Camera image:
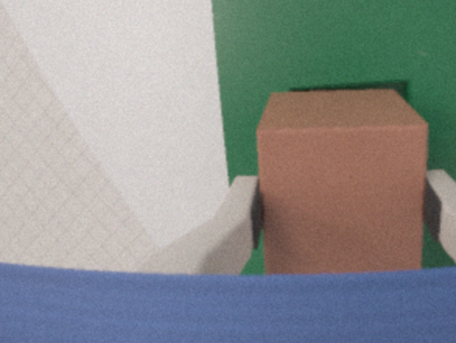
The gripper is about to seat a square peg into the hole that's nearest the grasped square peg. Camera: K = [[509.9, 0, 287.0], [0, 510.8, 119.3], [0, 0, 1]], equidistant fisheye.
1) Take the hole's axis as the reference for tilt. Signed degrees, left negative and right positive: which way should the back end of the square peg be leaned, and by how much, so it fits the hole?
-3°
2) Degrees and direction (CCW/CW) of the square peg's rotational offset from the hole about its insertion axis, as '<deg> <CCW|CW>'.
3 CW
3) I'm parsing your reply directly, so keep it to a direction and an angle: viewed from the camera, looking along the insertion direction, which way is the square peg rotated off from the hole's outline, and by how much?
clockwise 3°
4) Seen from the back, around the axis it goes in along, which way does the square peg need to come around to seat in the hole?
Counterclockwise
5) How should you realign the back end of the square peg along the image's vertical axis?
Tilt it up
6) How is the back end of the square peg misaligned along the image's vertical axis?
Tilted down
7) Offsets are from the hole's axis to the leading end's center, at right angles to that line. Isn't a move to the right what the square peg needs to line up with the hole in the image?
Yes
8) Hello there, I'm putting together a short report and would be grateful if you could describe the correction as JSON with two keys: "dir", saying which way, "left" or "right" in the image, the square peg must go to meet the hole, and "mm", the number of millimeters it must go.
{"dir": "right", "mm": 7.0}
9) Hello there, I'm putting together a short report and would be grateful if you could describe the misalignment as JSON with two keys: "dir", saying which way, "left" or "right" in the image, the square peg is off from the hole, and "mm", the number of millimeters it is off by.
{"dir": "left", "mm": 7.0}
